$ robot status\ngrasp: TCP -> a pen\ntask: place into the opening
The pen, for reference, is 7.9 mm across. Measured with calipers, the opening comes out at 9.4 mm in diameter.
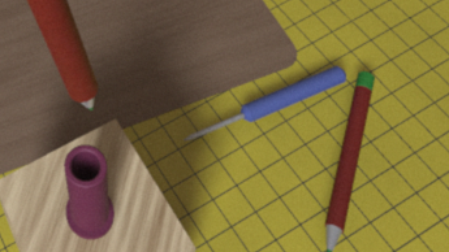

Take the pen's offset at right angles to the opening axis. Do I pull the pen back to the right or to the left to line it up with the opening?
left
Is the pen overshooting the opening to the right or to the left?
right
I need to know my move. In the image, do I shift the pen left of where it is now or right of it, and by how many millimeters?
Left of it, 3.1 mm
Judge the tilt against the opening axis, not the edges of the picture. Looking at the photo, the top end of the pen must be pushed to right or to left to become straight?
right
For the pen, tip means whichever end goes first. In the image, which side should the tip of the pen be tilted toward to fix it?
Left
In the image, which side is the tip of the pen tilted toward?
Right
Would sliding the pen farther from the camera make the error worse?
No
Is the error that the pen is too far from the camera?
No
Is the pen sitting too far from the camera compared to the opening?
No
